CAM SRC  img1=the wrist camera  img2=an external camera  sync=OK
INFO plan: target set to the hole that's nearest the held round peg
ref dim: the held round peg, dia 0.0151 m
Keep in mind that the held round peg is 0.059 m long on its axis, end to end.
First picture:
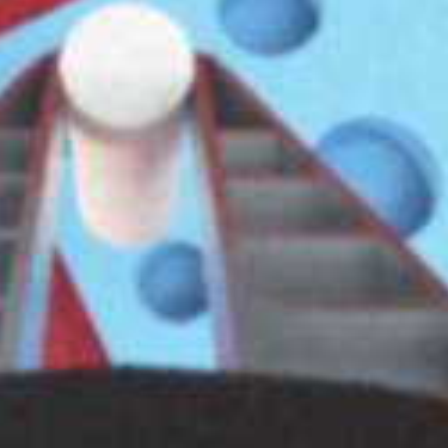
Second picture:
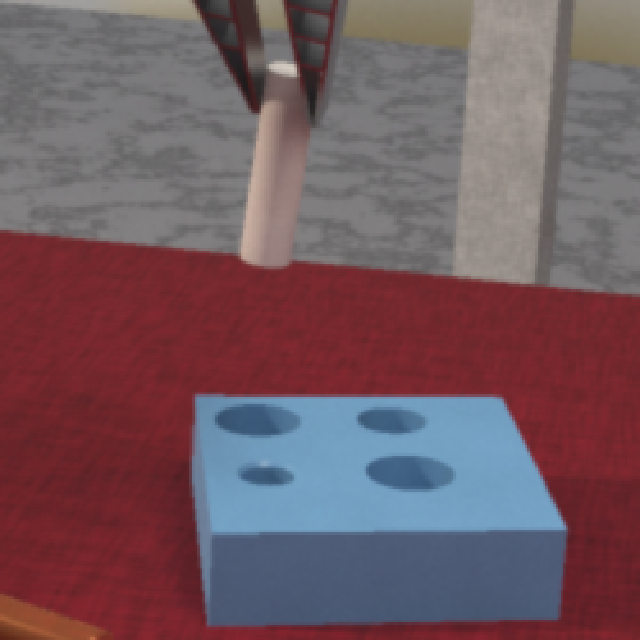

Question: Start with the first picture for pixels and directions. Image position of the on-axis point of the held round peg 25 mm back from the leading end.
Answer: (127, 152)
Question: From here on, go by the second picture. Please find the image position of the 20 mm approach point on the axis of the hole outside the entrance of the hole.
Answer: (271, 413)
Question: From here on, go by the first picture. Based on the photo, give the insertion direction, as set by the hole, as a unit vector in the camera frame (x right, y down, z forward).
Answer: [0.11, 0.35, 0.93]
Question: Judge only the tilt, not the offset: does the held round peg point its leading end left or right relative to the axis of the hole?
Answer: Left
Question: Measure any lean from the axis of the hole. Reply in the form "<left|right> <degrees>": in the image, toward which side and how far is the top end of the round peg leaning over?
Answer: right 6
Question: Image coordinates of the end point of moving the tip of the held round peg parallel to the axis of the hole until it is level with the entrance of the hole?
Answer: (162, 291)
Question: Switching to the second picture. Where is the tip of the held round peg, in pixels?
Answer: (265, 258)
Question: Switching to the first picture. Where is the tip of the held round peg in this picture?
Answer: (128, 200)
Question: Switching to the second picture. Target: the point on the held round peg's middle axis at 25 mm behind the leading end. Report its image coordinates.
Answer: (277, 179)
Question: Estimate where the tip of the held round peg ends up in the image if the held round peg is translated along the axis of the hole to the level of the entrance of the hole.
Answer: (254, 474)
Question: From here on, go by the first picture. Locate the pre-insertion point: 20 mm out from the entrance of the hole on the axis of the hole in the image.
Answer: (172, 256)
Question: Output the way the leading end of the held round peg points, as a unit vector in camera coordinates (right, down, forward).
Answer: [0.01, 0.35, 0.94]
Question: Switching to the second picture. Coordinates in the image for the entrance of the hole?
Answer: (268, 473)
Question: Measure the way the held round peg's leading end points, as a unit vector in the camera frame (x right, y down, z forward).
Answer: [-0.19, 0.94, 0.29]
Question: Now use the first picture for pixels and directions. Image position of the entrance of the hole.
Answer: (179, 278)
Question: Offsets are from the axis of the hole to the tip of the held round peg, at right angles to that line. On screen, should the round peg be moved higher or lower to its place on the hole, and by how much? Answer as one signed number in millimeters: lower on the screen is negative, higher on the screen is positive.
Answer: +2.5 mm
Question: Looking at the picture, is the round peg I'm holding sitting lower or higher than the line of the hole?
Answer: lower
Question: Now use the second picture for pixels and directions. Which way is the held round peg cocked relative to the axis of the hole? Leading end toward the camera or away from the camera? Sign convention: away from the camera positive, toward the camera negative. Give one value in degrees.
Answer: +2
